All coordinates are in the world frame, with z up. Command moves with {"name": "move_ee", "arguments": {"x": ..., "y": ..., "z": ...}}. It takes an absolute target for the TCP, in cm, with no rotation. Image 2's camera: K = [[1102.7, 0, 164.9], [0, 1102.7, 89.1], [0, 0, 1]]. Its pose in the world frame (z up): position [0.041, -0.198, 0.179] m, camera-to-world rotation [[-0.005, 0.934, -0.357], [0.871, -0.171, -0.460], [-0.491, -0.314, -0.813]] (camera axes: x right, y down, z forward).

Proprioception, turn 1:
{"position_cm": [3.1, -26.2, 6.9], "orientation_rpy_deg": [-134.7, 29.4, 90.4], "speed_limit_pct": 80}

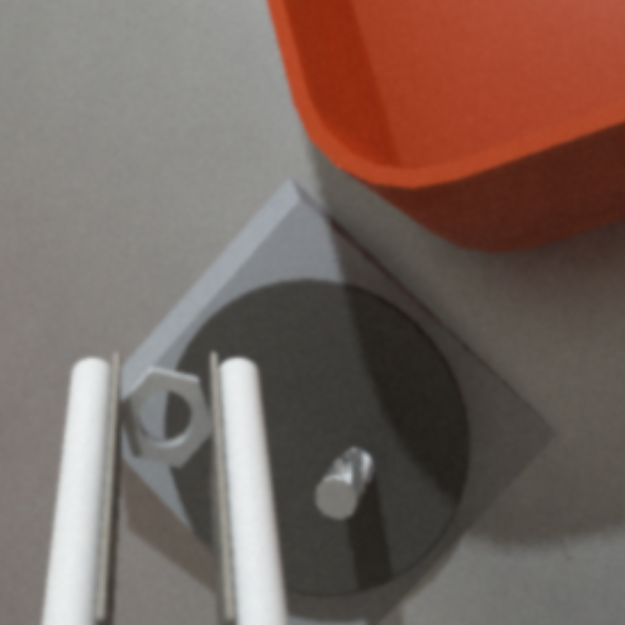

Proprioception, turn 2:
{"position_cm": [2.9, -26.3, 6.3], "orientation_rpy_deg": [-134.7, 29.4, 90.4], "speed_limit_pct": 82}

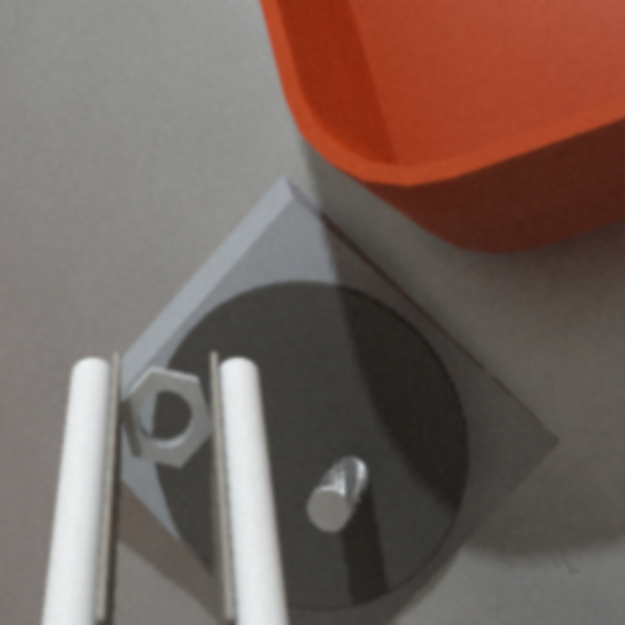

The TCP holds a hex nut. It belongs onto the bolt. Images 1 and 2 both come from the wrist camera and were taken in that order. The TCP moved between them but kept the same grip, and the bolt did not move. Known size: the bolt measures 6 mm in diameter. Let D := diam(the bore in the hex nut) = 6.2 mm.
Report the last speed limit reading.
82%
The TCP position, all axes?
[2.9, -26.3, 6.3]
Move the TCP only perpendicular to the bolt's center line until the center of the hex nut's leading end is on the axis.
{"name": "move_ee", "arguments": {"x": 4.5, "y": -25.0, "z": 5.6}}
